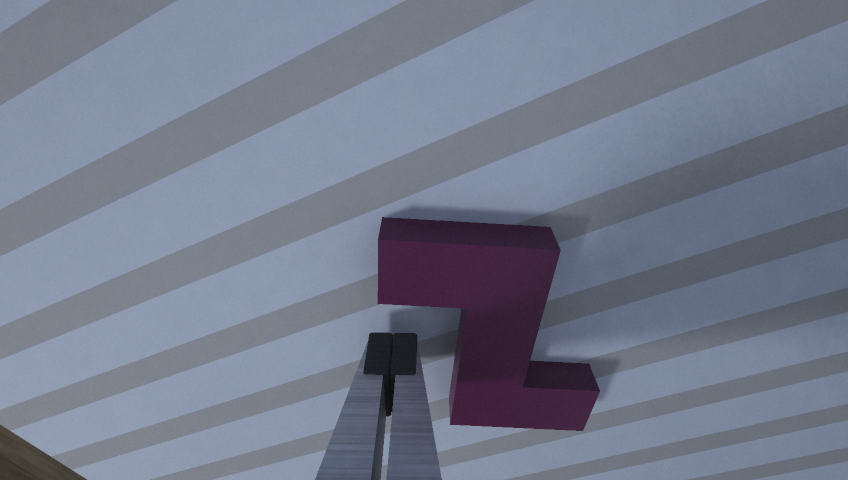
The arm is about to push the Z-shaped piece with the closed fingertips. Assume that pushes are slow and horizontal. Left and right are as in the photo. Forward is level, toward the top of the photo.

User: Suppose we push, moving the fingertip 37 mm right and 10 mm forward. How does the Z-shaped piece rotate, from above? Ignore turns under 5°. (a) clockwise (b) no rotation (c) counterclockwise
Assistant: b

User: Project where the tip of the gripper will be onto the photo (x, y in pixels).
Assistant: (513, 332)

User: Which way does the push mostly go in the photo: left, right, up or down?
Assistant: right

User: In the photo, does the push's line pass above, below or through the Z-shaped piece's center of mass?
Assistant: Through it
